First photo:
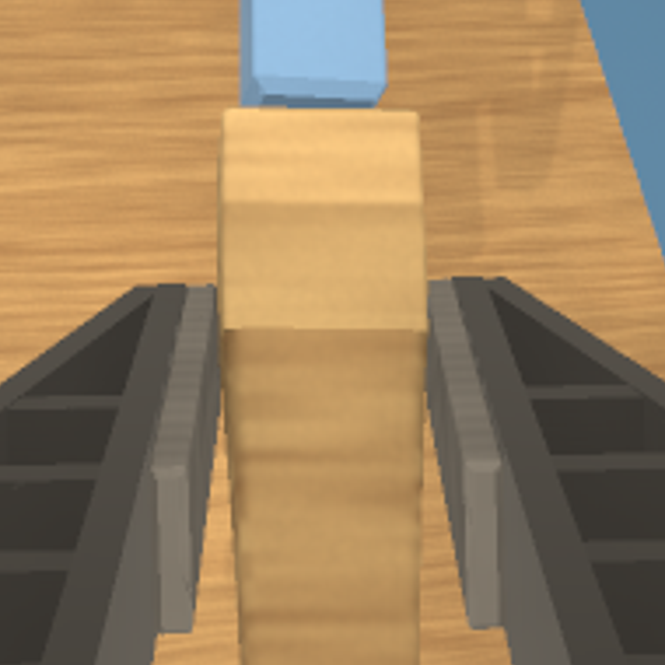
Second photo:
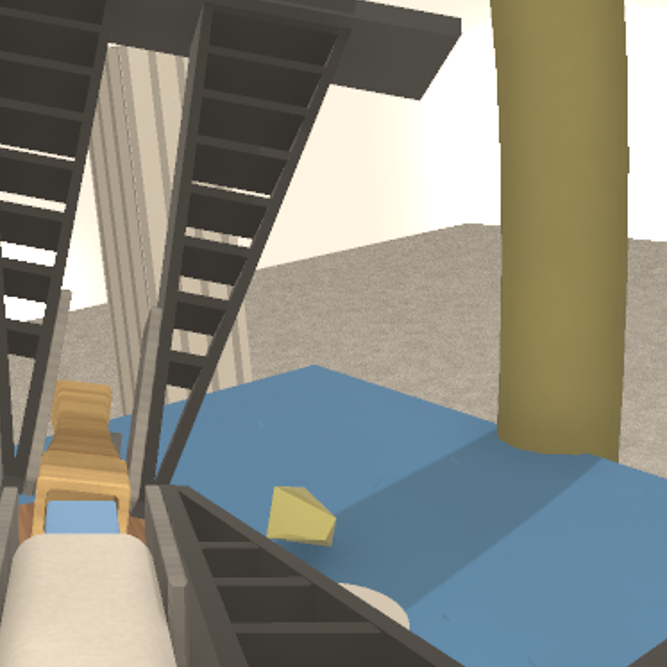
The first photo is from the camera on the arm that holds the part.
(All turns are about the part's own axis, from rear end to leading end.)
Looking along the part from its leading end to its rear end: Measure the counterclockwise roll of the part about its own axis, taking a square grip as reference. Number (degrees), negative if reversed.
5
